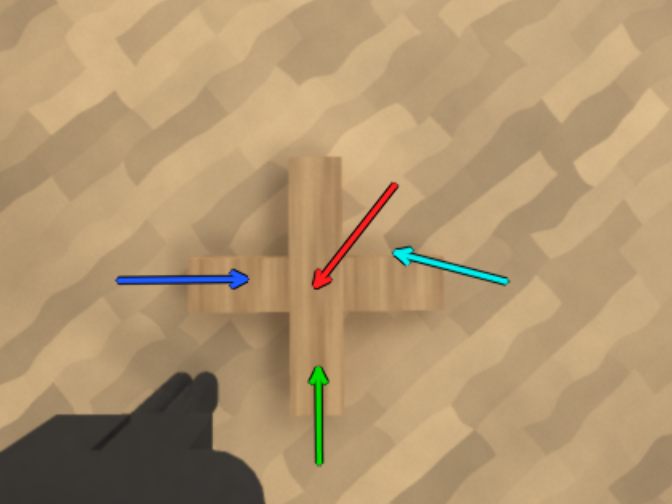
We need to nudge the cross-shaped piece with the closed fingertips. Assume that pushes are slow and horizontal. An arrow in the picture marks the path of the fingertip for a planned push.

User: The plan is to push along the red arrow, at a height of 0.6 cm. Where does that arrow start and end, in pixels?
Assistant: From [394, 185] to [315, 285]

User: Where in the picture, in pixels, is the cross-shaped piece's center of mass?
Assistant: [316, 282]

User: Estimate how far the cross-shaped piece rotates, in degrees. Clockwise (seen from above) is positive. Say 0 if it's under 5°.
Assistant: 0
